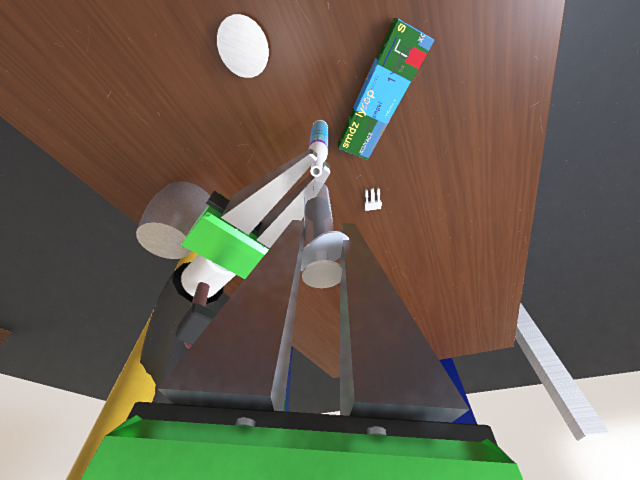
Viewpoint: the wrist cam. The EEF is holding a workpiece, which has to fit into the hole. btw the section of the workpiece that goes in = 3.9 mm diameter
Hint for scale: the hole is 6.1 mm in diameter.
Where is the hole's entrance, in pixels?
(316, 171)
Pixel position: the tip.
(314, 179)
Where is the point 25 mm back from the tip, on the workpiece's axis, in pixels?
(316, 198)
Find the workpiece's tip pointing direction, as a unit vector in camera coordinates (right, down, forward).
[-0.06, -0.70, 0.71]
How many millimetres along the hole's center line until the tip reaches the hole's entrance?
16.0 mm
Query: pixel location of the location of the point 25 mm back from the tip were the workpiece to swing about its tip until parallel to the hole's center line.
(313, 196)
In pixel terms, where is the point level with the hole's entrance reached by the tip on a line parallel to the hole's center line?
(315, 170)
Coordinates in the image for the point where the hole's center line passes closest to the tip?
(315, 180)
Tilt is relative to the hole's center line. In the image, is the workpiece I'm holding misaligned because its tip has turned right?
No
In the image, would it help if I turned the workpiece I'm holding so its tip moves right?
Yes
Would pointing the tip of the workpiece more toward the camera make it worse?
Yes
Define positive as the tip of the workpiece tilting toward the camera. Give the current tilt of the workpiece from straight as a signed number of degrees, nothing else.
3
